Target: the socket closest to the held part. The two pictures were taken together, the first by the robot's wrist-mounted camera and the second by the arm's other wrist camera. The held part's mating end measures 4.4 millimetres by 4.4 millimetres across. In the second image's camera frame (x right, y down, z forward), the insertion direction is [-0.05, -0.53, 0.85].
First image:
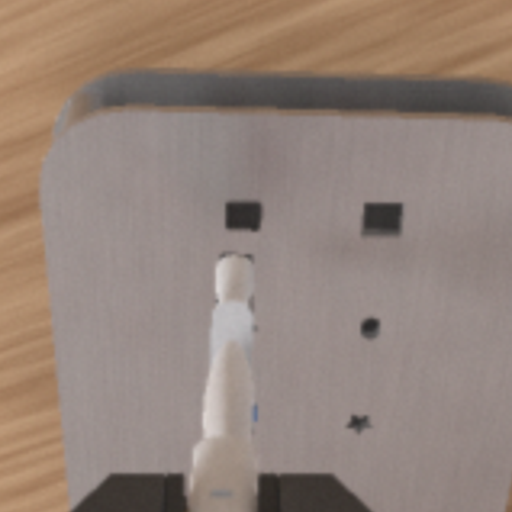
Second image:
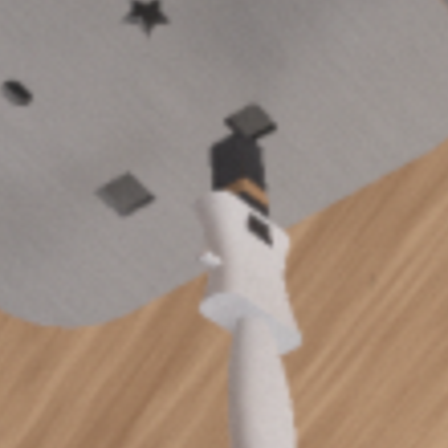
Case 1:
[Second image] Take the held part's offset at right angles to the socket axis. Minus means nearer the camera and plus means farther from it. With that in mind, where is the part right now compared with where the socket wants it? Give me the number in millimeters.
-2.9 mm
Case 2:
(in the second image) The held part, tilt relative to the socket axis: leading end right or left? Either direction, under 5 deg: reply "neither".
left
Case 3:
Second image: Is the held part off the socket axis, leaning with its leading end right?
no
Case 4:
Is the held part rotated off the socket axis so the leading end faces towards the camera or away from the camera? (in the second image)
towards
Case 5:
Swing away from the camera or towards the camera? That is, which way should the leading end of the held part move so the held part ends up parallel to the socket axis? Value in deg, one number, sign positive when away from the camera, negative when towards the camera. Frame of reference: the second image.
+9
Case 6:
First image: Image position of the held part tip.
(236, 268)
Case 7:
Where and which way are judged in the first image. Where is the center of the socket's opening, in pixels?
(243, 216)
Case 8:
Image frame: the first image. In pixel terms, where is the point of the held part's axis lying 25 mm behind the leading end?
(231, 364)
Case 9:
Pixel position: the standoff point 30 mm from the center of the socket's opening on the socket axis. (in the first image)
(239, 365)
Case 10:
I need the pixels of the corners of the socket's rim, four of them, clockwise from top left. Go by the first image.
(225, 200), (262, 201), (261, 231), (225, 230)
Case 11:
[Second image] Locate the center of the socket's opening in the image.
(250, 124)
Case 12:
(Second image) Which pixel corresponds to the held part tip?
(235, 146)
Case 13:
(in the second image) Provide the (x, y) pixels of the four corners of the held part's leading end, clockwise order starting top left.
(207, 146), (239, 128), (263, 146), (232, 164)
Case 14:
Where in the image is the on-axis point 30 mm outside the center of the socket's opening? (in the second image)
(234, 319)
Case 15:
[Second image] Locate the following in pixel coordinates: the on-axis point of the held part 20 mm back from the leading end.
(249, 299)
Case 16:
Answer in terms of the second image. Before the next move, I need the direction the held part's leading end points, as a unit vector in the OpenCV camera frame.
[-0.17, -0.66, 0.73]
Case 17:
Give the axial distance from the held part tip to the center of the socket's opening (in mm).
7.5 mm
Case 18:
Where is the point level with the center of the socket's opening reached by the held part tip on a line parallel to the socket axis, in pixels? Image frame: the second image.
(239, 104)
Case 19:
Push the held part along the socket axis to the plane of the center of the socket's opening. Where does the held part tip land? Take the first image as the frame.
(237, 234)
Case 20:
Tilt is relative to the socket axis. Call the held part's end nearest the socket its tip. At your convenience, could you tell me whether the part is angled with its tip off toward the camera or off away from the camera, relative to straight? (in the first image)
Away
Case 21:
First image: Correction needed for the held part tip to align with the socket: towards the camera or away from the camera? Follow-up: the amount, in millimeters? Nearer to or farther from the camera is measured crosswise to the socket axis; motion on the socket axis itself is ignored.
towards, 3.1 mm
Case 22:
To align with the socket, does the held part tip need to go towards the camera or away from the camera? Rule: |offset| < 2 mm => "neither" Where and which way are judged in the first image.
towards
